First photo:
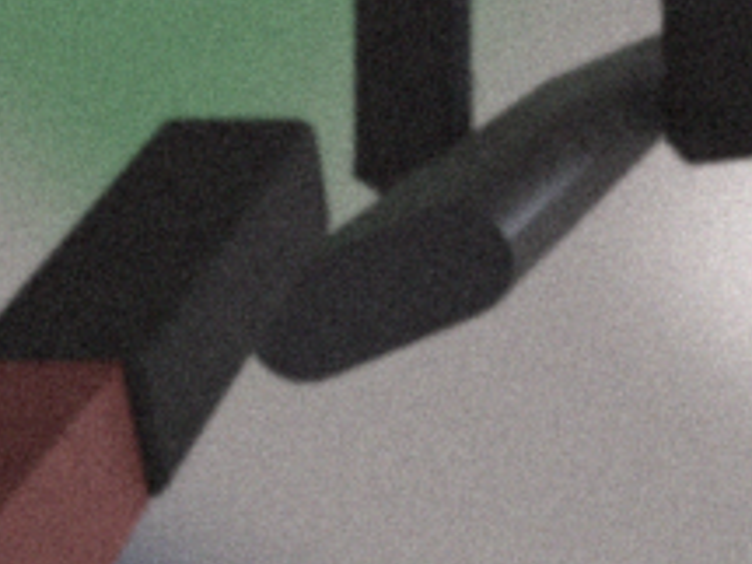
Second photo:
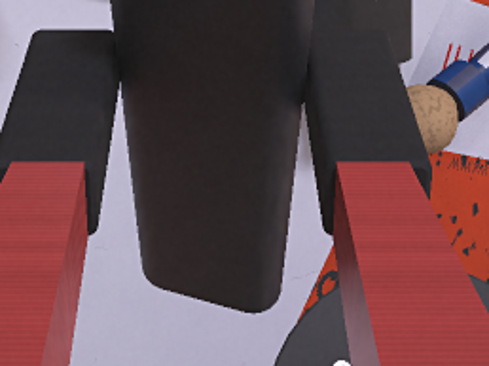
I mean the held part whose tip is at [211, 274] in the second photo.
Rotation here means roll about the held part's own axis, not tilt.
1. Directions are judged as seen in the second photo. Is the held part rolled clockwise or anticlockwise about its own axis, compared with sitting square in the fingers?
Clockwise
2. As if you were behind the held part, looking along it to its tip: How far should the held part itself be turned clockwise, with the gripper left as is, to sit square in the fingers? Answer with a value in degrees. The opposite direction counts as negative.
-16.7
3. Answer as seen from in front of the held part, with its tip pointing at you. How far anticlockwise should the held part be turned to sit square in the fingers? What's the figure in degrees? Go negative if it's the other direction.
-16.7
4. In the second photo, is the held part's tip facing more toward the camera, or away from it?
Away
